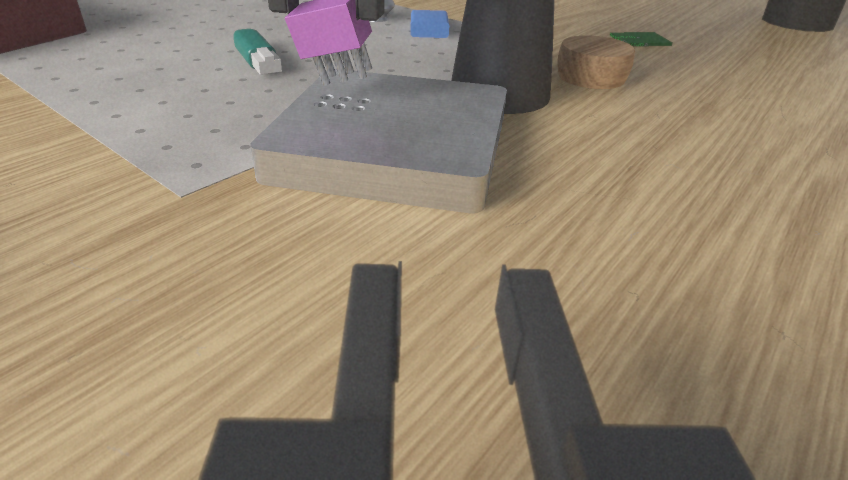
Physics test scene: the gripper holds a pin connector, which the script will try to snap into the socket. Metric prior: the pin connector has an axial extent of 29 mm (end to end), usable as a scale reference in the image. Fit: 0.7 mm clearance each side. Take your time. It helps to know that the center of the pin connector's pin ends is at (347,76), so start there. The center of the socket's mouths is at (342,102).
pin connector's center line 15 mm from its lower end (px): (335,39)
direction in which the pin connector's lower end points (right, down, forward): [0.25, 0.77, 0.59]
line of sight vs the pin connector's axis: 72°
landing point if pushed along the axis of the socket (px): (349,100)

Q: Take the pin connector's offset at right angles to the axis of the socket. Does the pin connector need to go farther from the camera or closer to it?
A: Closer to the camera, by 1.7 mm.

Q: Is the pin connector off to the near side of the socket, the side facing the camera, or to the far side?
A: far

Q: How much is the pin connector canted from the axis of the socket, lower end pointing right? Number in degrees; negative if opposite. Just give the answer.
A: 16

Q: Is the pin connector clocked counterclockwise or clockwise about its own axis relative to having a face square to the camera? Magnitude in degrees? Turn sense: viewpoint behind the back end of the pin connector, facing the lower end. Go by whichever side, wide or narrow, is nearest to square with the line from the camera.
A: 24° clockwise
